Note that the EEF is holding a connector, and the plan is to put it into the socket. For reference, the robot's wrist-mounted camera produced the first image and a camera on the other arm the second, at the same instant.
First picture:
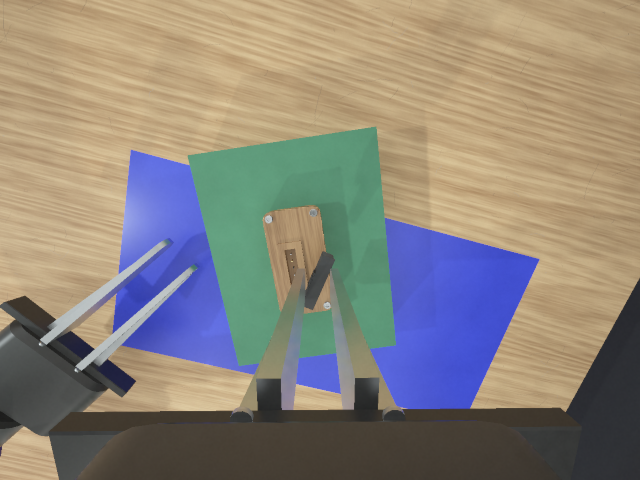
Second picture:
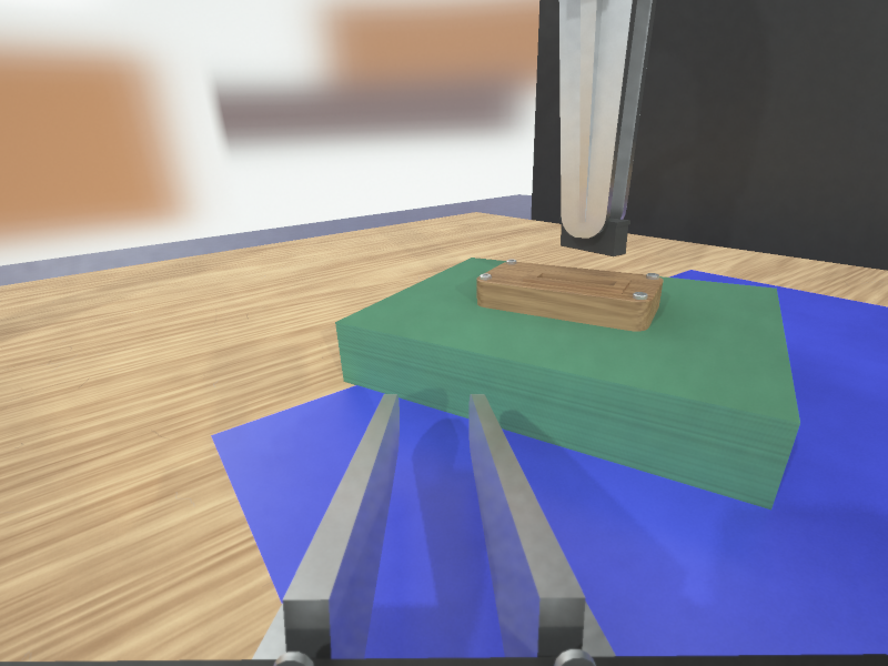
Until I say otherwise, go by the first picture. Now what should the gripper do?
Roll the connector 31 deg counterclockwise, as seen from its tail end. Move the connector 19.4 mm left and 4.4 mm farther from the camera. Then slide it straight in.
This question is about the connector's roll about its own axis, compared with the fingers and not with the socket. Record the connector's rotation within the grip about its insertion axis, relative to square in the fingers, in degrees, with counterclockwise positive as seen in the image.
-23°
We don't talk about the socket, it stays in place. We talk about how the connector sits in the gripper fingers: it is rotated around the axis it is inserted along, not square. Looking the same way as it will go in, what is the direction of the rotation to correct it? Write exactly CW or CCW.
CCW
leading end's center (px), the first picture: [317, 275]
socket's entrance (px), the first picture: [293, 272]
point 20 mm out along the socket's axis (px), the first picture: [291, 281]
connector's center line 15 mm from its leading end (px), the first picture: [317, 282]
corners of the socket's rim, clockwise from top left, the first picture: [284, 250], [295, 248], [302, 293], [292, 295]
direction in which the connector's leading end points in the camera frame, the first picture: [-0.01, -0.17, 0.98]
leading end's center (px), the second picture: [591, 250]
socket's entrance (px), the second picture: [575, 279]
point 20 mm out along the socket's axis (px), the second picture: [579, 240]
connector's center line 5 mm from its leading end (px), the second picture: [591, 240]
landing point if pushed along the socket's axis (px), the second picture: [589, 270]
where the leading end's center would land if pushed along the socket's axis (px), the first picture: [317, 270]
